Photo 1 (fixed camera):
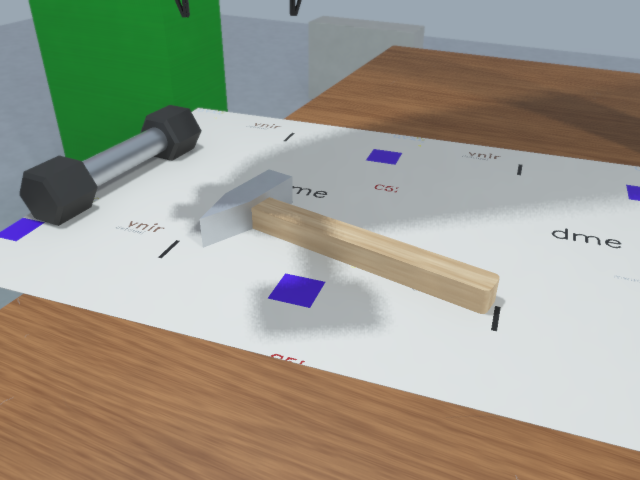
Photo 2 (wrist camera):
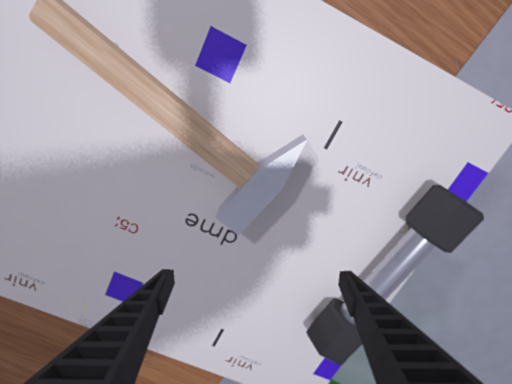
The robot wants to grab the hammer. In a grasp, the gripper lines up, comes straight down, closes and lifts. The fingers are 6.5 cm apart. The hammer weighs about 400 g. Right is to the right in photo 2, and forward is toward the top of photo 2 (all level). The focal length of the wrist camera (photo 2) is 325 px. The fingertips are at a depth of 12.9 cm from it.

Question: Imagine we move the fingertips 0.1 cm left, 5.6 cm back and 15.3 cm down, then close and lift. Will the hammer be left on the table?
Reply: Yes

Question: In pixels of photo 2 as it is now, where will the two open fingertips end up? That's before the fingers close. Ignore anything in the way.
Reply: [219, 229] and [292, 230]

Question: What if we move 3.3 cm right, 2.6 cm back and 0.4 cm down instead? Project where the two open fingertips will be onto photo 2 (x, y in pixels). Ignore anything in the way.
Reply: [256, 321] and [406, 323]

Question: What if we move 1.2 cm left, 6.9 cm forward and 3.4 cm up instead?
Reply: [58, 103] and [345, 105]

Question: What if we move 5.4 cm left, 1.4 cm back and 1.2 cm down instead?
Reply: [63, 286] and [208, 287]

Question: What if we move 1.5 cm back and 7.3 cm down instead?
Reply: [204, 228] and [309, 229]
